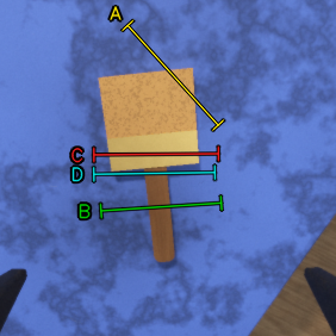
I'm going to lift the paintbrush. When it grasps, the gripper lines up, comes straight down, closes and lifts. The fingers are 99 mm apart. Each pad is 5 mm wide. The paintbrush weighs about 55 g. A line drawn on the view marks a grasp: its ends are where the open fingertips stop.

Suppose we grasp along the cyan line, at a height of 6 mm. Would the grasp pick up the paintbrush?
Yes
